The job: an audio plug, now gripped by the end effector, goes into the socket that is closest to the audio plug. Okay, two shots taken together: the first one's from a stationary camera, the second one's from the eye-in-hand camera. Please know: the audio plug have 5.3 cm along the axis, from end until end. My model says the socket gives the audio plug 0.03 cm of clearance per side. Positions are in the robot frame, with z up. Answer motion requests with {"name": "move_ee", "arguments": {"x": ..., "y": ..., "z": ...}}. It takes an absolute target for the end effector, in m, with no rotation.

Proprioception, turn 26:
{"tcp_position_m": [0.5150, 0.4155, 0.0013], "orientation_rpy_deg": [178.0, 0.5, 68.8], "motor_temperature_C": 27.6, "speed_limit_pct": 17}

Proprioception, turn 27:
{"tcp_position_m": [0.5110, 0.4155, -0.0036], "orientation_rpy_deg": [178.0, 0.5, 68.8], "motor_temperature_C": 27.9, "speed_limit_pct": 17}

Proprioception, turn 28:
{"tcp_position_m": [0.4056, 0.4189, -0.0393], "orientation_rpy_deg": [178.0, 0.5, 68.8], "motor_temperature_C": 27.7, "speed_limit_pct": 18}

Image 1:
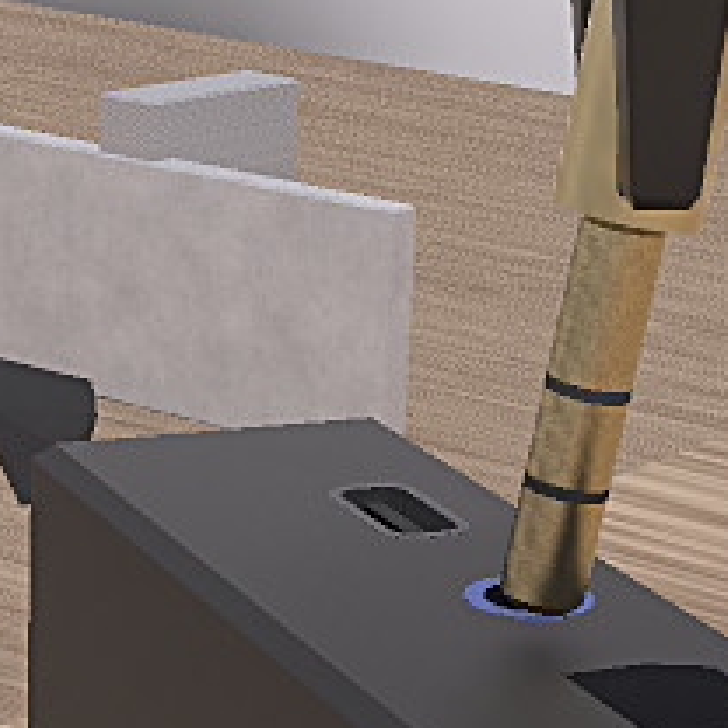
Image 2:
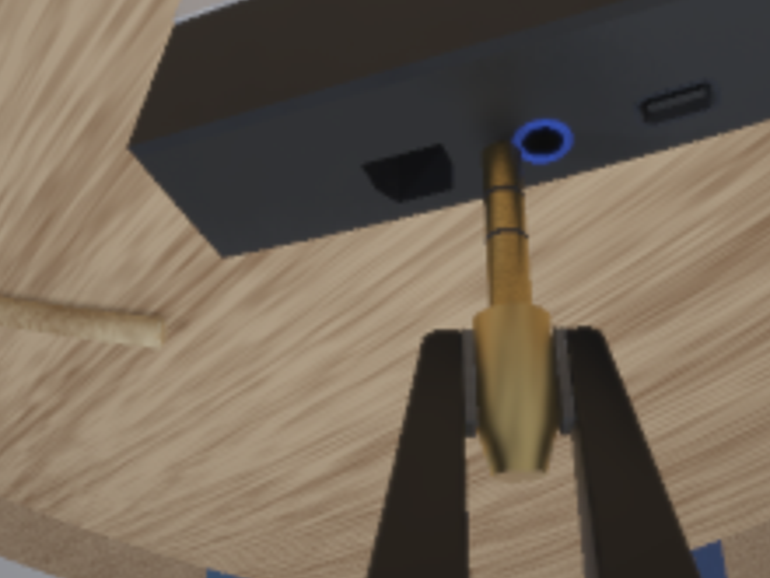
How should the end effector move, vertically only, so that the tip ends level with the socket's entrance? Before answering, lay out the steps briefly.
Now at [0.4056, 0.4189, -0.0393]
Move by [0.0000, 0.0000, -0.0018]
x: 0.4056 + 0.0000 = 0.4056
y: 0.4189 + 0.0000 = 0.4189
z: -0.0393 - 0.0018 = -0.0411
=> {"name": "move_ee", "arguments": {"x": 0.4056, "y": 0.4189, "z": -0.0411}}

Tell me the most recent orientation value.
[178.0, 0.5, 68.8]
